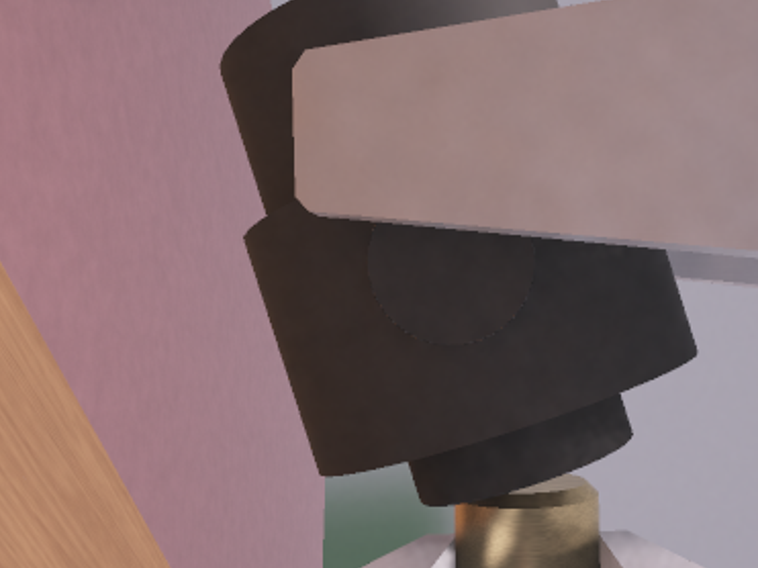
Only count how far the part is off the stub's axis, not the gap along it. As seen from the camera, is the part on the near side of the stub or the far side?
near
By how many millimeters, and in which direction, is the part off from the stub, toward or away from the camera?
14.7 mm toward the camera
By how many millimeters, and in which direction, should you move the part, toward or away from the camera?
14.7 mm away from the camera
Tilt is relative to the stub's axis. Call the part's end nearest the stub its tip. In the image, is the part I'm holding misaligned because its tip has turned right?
Yes
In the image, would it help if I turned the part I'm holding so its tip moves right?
No
